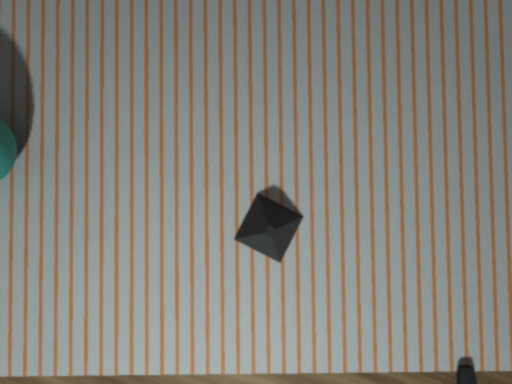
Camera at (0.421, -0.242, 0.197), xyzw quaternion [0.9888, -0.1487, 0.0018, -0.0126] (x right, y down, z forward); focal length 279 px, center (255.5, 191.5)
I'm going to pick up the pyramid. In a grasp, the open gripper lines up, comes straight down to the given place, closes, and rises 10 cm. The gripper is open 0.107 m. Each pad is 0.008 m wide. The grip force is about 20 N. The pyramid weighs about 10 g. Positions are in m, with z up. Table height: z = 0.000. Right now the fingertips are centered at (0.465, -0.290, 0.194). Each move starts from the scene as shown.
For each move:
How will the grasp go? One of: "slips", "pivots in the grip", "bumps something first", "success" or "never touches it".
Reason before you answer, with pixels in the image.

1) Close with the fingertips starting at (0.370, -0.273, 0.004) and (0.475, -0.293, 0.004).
Open fingertips: (197, 264) and (353, 247)
Their height above the table: 0.004 m
Way in: clear.
The fingers overlap it by 0.006 m from their tips.
They meet a corner or a slope.
That's too steep for friction to hold.
Answer: slips

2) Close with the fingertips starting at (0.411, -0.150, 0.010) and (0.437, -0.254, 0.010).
Open fingertips: (201, 73) and (283, 209)
Their height above the table: 0.010 m
Way in: a finger hits the pyramid at (283, 220).
Answer: bumps something first
